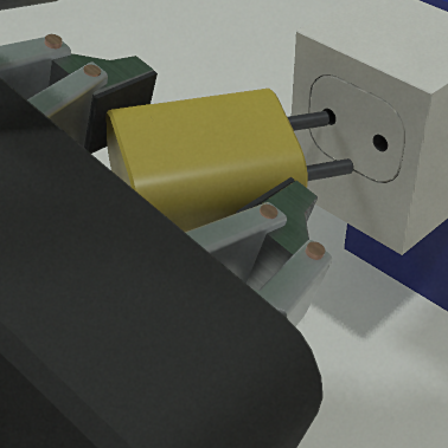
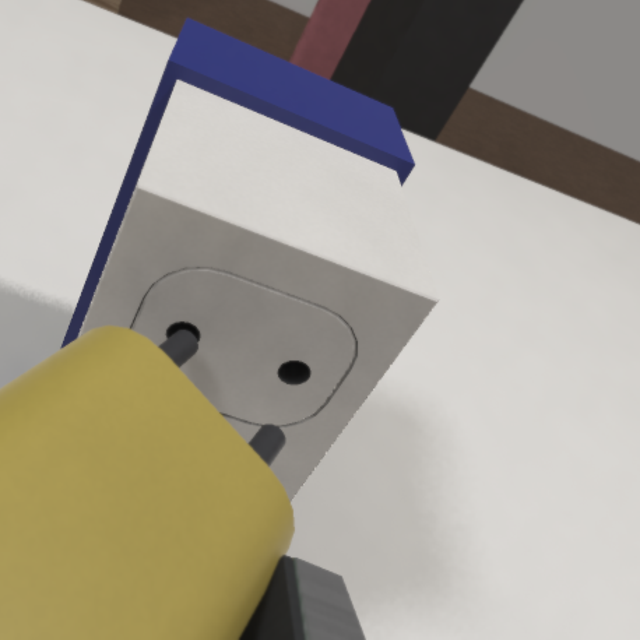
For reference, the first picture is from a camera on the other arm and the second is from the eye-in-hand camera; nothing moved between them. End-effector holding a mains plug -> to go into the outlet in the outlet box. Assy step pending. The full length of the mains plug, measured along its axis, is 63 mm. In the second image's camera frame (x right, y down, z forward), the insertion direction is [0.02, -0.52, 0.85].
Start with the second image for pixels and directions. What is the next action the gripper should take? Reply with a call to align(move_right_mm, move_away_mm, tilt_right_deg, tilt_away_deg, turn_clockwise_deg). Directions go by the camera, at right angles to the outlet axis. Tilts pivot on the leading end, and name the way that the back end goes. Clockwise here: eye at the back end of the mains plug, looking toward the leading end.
align(1.1, -1.2, 25, 11, -13)
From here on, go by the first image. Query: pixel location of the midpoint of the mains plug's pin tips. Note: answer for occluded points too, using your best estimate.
(338, 141)
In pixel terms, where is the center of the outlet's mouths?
(354, 129)
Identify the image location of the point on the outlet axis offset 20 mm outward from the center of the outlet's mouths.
(309, 157)
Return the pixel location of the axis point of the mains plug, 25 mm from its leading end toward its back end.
(256, 154)
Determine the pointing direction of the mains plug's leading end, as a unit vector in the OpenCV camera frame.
[0.94, -0.19, 0.30]
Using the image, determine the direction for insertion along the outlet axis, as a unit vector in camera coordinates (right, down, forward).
[0.67, -0.48, 0.56]
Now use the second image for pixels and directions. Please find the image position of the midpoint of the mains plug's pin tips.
(230, 387)
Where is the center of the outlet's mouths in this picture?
(239, 354)
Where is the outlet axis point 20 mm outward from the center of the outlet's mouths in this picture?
(232, 458)
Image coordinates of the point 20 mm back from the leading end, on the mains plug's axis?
(155, 466)
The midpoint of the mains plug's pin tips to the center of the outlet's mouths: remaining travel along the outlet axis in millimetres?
6.1 mm
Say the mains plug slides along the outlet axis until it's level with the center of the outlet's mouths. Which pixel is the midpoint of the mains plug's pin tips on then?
(232, 359)
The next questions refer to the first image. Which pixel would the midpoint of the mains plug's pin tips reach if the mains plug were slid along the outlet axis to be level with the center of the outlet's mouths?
(352, 133)
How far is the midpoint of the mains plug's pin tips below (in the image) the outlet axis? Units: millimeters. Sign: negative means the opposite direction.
0.6
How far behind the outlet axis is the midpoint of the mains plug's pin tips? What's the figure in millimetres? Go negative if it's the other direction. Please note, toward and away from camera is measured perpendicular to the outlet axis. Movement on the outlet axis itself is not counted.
1.5
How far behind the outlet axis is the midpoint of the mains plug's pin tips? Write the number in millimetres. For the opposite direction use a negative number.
1.5
